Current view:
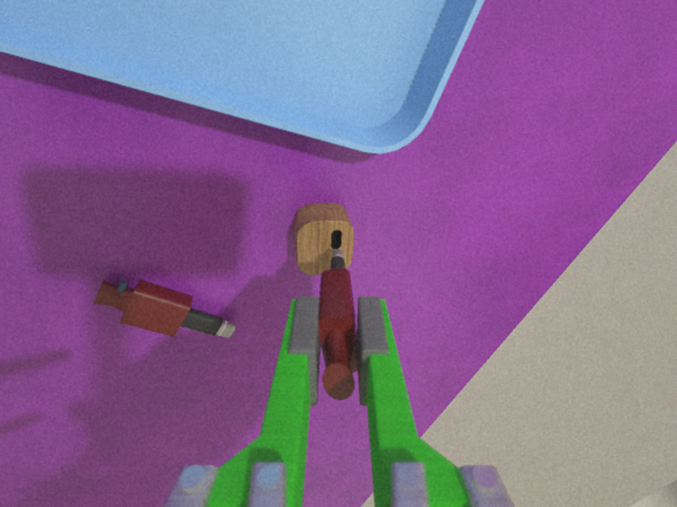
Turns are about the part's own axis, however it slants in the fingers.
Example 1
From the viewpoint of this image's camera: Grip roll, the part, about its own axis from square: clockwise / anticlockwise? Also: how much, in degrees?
anticlockwise, 6.7°

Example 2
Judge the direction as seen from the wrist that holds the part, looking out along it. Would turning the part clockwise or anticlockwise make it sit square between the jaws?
clockwise
